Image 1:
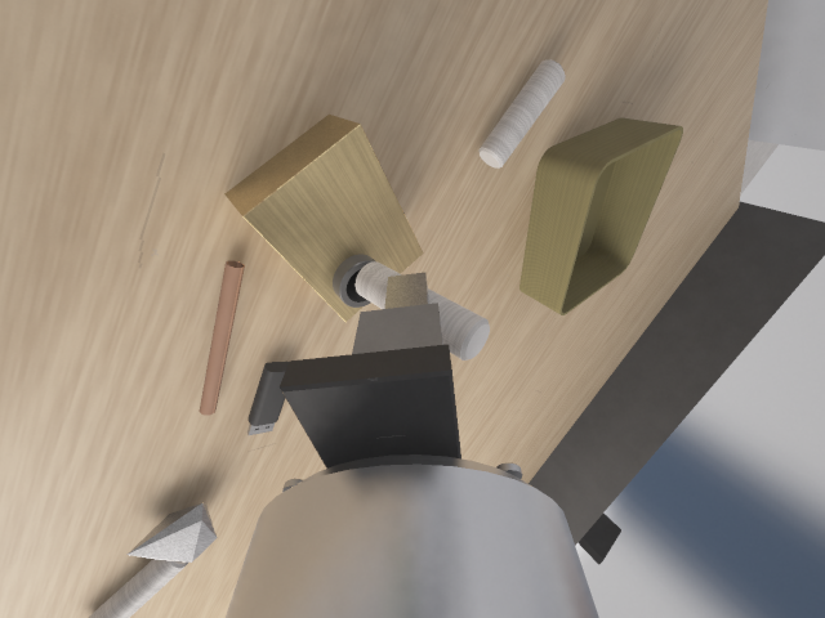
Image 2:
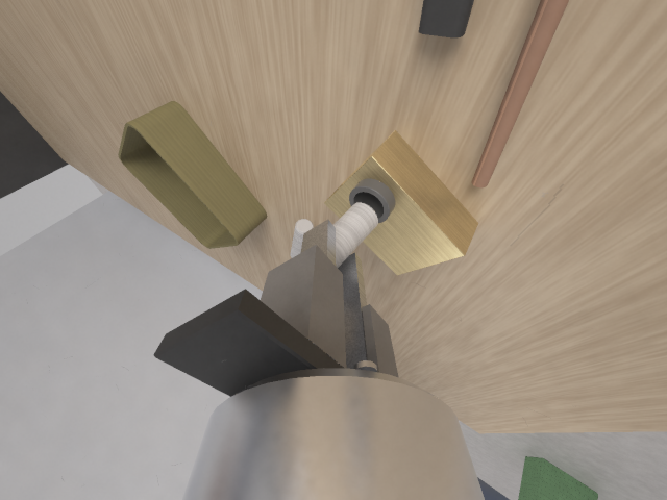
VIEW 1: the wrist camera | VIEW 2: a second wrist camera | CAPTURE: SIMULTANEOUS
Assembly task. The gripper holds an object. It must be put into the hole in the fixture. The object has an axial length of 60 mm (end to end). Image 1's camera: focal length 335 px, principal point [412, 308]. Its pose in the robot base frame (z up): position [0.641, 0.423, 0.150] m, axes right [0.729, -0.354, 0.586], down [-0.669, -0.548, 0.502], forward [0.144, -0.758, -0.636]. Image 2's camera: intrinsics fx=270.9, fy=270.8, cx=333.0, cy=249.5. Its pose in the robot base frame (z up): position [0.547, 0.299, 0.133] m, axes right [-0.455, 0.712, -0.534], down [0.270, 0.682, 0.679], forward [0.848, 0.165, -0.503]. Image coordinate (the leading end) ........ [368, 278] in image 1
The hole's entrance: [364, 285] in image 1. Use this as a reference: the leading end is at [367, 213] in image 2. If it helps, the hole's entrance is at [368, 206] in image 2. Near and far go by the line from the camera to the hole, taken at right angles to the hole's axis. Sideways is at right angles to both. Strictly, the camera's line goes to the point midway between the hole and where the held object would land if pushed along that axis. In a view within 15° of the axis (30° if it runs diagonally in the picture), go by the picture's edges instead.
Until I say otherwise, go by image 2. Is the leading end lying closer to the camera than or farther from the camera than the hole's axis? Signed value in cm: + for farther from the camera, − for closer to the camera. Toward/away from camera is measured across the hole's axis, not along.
0.4
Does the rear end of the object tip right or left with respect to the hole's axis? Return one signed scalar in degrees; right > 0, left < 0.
-5.8
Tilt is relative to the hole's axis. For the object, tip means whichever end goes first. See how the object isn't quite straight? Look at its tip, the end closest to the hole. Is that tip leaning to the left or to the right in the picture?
Right
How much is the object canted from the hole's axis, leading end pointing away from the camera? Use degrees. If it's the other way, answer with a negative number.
-8.3
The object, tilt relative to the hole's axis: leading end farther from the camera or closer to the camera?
Closer
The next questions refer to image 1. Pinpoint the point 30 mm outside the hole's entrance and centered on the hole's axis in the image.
[401, 319]
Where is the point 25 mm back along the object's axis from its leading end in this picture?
[408, 301]
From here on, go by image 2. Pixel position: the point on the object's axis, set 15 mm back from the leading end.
[349, 231]
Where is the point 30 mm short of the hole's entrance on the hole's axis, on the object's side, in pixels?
[338, 243]
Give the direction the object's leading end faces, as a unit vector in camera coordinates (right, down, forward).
[0.65, -0.66, 0.37]
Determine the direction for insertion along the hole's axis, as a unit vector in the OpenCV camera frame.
[0.53, -0.68, 0.50]
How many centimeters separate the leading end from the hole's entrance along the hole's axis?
0.1 cm
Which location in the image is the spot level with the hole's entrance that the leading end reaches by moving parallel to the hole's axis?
[368, 212]
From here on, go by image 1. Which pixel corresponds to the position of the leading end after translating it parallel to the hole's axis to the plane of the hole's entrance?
[366, 276]
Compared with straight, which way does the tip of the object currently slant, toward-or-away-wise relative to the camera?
Toward the camera
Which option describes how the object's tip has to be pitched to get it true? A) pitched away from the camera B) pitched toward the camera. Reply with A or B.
A
